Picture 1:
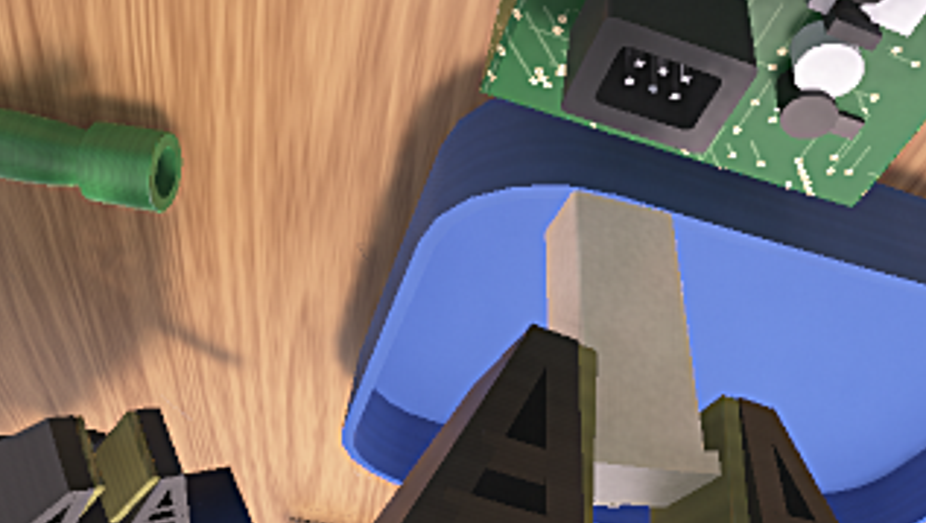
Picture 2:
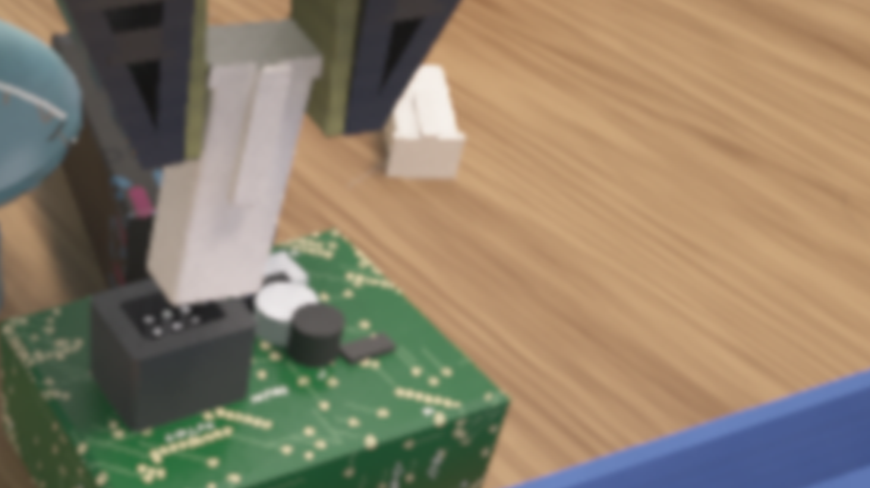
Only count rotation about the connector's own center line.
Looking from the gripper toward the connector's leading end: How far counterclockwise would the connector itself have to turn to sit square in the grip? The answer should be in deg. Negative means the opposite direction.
-6.4
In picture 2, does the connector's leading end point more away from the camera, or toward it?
away
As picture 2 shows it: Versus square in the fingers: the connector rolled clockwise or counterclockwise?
counterclockwise
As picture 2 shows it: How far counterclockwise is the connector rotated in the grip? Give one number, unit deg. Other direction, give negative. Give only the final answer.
+6.4
